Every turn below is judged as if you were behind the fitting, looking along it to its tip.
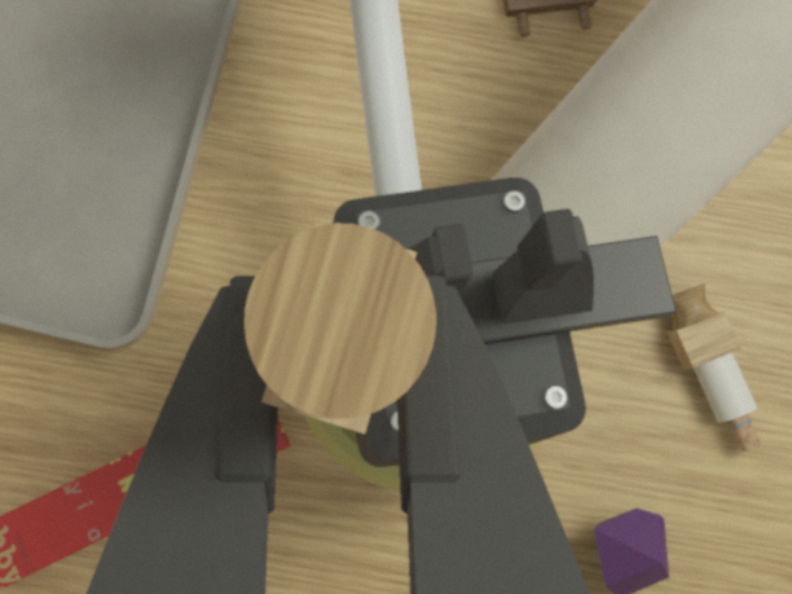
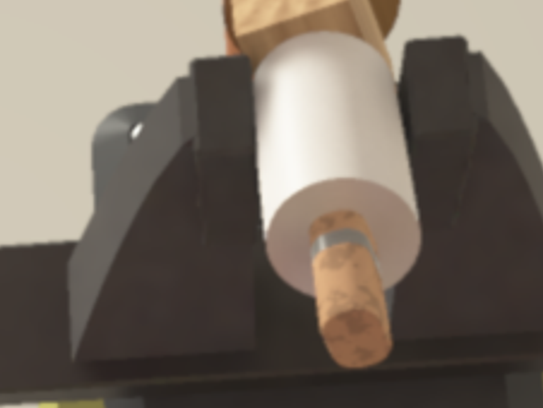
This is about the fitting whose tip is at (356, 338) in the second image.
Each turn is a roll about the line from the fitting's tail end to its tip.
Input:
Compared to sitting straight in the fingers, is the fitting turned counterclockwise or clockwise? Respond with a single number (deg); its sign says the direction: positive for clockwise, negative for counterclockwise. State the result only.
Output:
17
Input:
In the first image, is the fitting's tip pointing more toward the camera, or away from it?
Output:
Away
